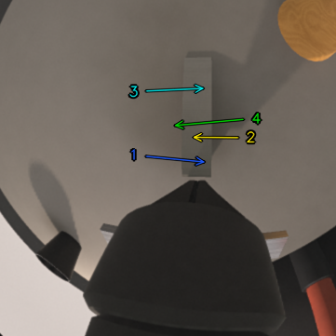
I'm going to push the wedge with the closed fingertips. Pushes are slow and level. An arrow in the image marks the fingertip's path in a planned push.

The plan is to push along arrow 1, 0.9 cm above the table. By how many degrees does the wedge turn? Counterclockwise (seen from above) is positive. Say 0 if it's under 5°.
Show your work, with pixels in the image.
The push goes from [146, 156] to [203, 161].
In the image, it goes mostly right.
The center of mass is at [197, 127].
The push's line passes below the center of mass.
Pushing right, below the center of mass, turns it counterclockwise.
Answer: 35
